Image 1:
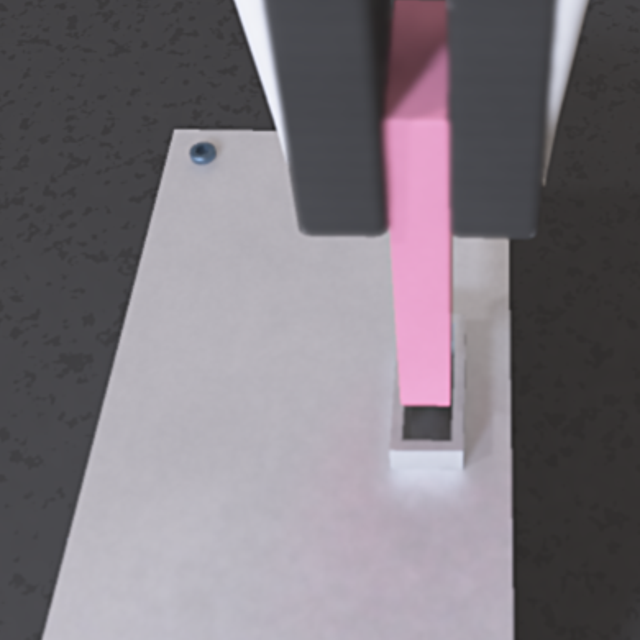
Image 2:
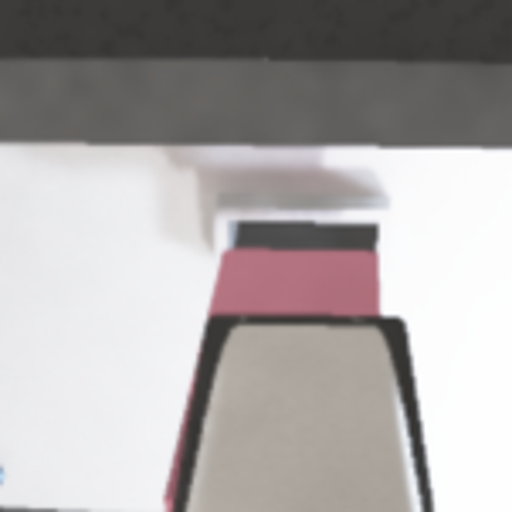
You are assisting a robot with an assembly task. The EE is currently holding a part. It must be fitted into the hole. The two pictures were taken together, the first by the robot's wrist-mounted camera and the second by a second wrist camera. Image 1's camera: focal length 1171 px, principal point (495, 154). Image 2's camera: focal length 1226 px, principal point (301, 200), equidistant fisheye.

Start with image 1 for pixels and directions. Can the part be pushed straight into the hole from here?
Yes. It's lined up and straight, so guide it straight in.
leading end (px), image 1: (428, 344)
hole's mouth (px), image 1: (429, 379)
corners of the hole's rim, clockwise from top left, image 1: (408, 322), (455, 323), (451, 441), (401, 440)
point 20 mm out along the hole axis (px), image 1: (426, 286)
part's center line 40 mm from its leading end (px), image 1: (421, 115)
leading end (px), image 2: (300, 273)
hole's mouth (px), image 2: (303, 245)
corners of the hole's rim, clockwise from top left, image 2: (227, 219), (379, 222), (378, 271), (228, 268)
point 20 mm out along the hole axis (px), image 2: (296, 323)
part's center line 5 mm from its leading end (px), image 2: (298, 293)
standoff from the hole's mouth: 7.9 mm
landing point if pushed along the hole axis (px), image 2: (303, 245)
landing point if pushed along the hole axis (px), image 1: (429, 379)
